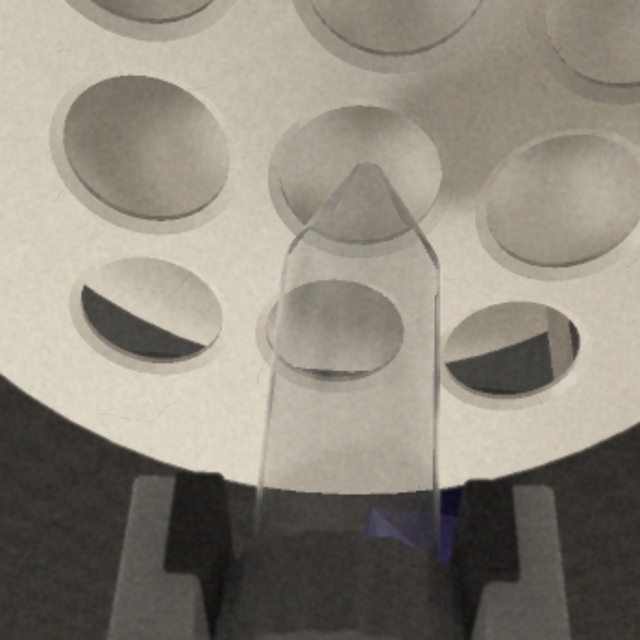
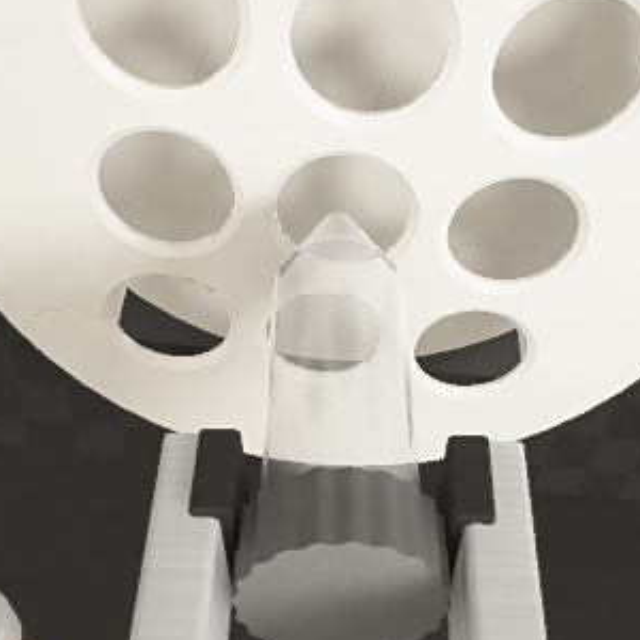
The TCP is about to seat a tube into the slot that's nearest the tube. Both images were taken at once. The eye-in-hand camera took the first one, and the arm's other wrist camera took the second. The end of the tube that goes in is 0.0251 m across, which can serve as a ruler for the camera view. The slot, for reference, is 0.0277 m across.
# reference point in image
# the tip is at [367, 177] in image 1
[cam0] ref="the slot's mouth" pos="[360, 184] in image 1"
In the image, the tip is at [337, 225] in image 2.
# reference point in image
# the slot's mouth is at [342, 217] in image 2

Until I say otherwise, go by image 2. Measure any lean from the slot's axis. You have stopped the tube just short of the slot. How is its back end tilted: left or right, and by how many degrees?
Right, 2°
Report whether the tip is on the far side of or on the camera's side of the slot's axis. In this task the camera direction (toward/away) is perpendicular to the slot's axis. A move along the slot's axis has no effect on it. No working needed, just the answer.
far side
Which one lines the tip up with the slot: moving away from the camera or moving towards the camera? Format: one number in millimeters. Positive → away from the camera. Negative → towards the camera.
-1.7
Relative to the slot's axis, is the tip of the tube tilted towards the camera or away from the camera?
away
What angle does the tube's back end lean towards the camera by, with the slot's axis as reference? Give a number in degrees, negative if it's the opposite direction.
4
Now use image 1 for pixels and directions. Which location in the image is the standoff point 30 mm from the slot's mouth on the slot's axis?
[358, 306]
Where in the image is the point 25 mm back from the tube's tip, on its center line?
[360, 286]
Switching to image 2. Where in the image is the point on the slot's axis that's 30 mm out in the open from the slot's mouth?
[339, 321]
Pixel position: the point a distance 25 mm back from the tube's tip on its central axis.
[338, 303]
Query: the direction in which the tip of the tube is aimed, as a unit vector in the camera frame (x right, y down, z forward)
[-0.01, -0.78, 0.62]
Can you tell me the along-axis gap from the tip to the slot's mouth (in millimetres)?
0.4
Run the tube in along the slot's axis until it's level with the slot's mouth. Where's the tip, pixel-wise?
[337, 224]
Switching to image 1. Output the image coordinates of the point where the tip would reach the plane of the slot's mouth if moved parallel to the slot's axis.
[367, 176]
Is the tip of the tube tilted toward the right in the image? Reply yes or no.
yes
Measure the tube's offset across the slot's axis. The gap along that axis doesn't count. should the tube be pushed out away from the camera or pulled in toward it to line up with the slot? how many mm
pushed out away from the camera, 1.6 mm
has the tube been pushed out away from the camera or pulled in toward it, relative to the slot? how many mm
pulled in toward the camera, 1.6 mm
